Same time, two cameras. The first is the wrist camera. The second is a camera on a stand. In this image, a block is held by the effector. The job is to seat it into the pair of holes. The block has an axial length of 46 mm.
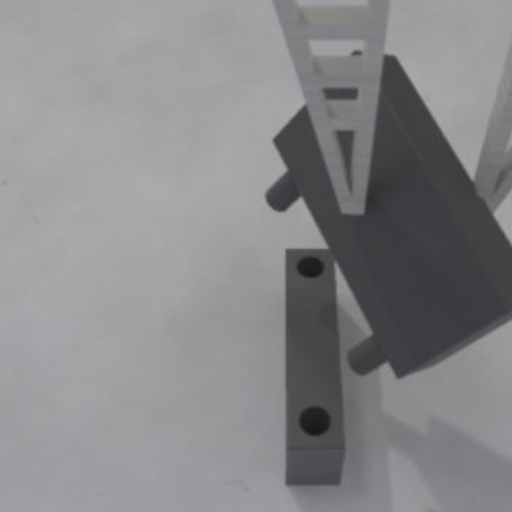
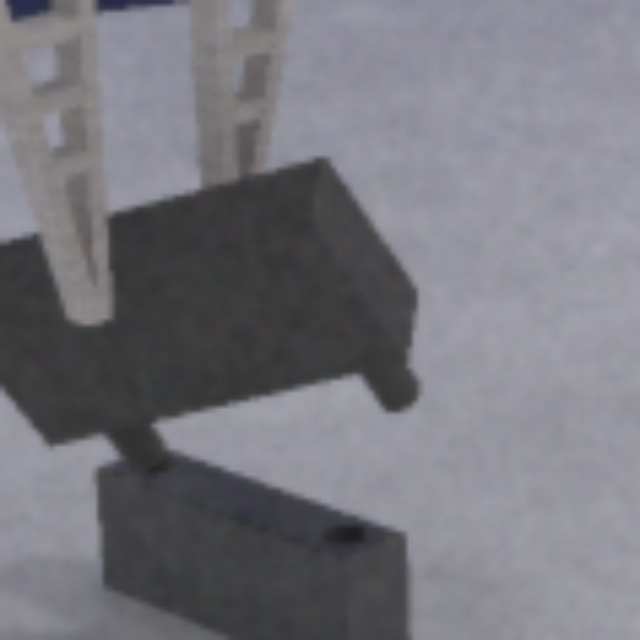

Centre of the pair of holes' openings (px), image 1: [312, 338]
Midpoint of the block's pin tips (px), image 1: [314, 279]
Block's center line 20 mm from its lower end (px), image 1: [367, 236]
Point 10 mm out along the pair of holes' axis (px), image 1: [313, 315]
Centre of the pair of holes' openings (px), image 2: [246, 499]
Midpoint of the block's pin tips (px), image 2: [273, 427]
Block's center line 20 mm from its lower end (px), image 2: [213, 347]
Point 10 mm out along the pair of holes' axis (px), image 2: [243, 440]
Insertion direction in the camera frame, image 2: [0.04, 0.91, 0.42]
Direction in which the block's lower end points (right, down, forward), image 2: [0.44, 0.57, 0.69]
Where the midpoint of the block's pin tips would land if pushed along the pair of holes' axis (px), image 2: [278, 511]
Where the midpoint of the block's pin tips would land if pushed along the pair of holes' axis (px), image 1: [312, 312]
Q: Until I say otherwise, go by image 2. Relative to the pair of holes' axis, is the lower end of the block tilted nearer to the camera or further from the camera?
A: Further
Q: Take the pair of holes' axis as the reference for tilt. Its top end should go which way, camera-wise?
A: Away from the camera.
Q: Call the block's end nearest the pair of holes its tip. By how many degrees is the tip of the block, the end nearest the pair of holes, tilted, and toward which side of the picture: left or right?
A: 25° to the right
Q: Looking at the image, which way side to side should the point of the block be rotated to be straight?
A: Left
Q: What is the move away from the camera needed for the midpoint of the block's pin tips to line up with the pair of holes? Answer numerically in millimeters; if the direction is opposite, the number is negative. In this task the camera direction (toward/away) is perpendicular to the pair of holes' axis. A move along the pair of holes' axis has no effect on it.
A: 5.9
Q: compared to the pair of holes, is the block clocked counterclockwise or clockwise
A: counterclockwise
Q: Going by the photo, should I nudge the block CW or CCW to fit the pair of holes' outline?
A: Nudge it 31° CW.
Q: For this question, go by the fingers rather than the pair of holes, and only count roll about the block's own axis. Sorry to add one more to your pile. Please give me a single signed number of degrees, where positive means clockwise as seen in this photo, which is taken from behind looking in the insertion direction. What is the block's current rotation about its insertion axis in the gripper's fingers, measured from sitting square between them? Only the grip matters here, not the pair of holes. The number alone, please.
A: -31
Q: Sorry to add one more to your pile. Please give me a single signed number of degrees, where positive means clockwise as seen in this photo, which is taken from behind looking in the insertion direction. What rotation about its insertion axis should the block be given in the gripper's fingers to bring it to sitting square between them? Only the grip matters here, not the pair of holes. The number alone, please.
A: 31
